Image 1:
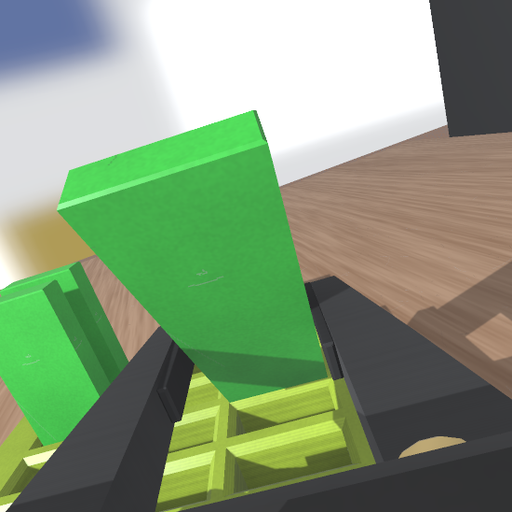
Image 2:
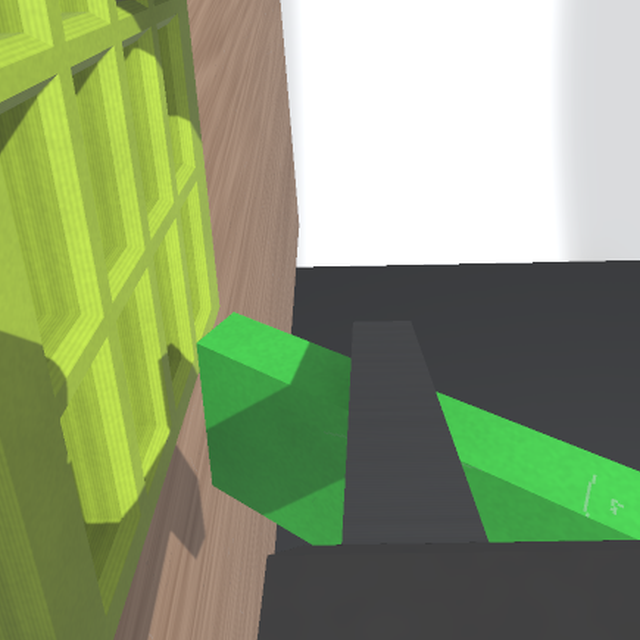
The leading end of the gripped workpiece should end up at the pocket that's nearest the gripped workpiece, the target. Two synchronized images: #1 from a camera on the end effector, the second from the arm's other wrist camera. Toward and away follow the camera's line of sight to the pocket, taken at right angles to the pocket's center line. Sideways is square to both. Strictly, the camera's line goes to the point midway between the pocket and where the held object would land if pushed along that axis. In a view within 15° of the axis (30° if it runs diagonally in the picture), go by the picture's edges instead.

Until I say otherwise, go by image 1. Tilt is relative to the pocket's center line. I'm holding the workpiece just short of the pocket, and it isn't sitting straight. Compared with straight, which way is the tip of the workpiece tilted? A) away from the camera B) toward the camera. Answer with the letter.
A
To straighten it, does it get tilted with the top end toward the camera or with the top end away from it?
Top away
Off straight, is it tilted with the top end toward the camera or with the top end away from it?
Top toward
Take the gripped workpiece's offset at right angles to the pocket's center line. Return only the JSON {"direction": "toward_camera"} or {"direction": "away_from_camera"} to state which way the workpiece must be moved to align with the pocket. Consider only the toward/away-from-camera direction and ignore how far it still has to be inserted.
{"direction": "away_from_camera"}
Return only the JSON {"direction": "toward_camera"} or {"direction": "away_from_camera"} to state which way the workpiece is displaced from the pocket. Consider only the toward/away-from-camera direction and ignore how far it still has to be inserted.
{"direction": "toward_camera"}
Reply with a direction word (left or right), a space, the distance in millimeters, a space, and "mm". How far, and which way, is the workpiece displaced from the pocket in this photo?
right 1 mm
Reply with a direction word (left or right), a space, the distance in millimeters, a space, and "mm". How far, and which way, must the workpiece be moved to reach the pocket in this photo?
left 1 mm
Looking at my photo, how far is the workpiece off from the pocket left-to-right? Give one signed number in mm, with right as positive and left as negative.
+1 mm
